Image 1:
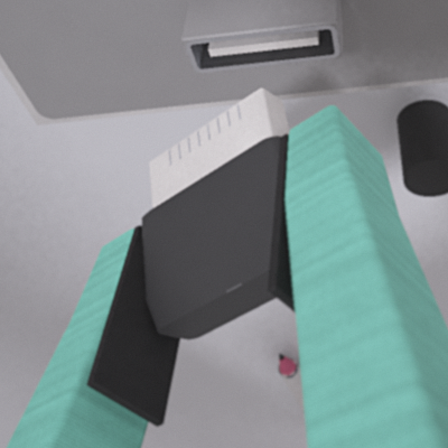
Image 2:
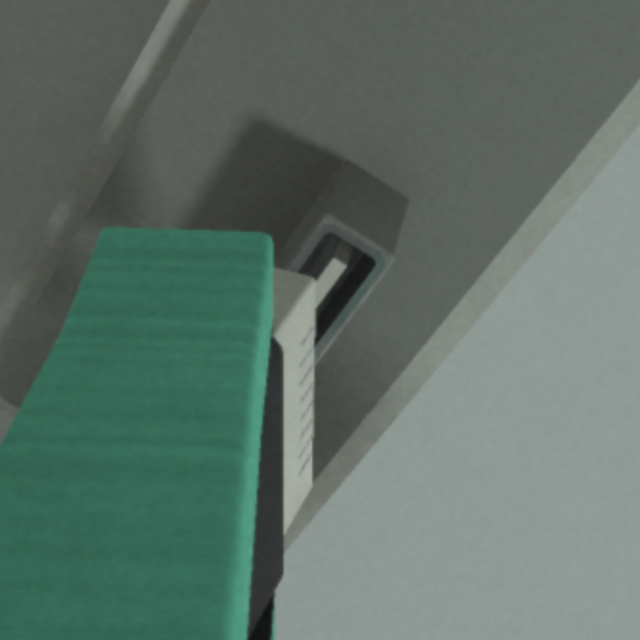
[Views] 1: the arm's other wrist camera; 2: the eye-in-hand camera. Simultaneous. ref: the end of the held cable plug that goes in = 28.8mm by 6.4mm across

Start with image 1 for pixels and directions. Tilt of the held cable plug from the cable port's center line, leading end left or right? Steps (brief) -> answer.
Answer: Leading end at (214, 132)
30 mm back along its center line: (235, 277)
If it were straight, that would be at (195, 272)
The difference has a component of 40.6 px right
At about 6.28 px/mm, that's 40.6 / 6.28 = 6.5 mm
Its back end leans asin(6.5 / 30) = 13° that way, so its leading end points left
=> Left
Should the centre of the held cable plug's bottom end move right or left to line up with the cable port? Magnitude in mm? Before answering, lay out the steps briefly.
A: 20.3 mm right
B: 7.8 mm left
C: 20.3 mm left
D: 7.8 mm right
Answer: Leading end at (214, 132), cable port at (263, 49)
Gap along the axis ≈ 21.7 mm
Pushed straight in, it lands at (224, 55)
Its miss has a component of 37.4 px left
Scale that way ≈ 4.82 px/mm
Offset = 37.4 / 4.82 = 7.8 mm
=> D
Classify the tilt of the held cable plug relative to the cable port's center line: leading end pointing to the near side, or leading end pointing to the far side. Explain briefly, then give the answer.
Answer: If it were straight, the held cable plug would be seen about 48° from end-on
It's seen about 53° from end-on
Its back end leans 53 - 48 = 5° to the far side, so its leading end points to the near side
=> Near side
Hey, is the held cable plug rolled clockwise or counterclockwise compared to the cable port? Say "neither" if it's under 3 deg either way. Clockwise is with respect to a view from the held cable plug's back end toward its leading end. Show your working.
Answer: Across its leading end, its midline runs from (160, 167) to (272, 93)
Matched to the cable port, that would run from (139, 150) to (288, 113)
So it's rolled about 28° counterclockwise
=> Counterclockwise
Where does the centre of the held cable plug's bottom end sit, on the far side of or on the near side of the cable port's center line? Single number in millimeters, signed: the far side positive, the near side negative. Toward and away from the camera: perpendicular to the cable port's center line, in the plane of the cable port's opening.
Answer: 2.9
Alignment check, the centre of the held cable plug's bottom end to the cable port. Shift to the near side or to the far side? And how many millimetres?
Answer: 2.9 mm to the near side
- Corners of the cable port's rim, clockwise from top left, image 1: (189, 44), (331, 28), (335, 54), (198, 69)
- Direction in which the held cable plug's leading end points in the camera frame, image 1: [-0.21, -0.78, 0.59]
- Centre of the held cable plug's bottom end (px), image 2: (286, 381)
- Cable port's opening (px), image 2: (290, 331)
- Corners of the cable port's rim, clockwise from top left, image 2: (328, 229), (378, 261), (257, 423), (210, 395)
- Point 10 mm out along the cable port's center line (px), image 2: (274, 375)
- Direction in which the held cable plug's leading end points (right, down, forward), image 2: [0.35, -0.55, 0.76]
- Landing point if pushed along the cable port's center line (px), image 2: (322, 282)
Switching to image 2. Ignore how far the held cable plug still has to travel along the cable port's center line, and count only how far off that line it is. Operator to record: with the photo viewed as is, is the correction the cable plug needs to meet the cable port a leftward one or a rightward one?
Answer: Leftward
